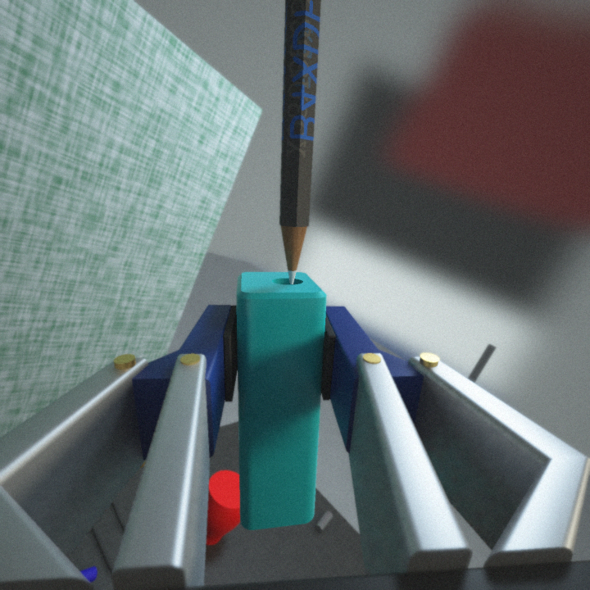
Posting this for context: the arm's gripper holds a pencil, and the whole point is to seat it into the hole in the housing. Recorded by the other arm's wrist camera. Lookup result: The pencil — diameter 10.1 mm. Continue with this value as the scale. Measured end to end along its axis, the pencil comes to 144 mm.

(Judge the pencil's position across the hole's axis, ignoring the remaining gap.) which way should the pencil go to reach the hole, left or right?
left
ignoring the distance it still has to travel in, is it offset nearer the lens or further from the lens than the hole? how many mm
nearer the lens, 4.9 mm
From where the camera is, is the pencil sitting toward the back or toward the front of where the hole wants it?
front
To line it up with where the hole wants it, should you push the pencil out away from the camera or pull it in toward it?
Push out
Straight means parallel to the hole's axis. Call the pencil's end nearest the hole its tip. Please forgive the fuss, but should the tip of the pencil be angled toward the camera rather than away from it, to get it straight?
Yes
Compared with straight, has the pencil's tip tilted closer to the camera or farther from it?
Farther from the camera.
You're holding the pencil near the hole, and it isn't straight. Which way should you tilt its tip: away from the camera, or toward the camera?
toward
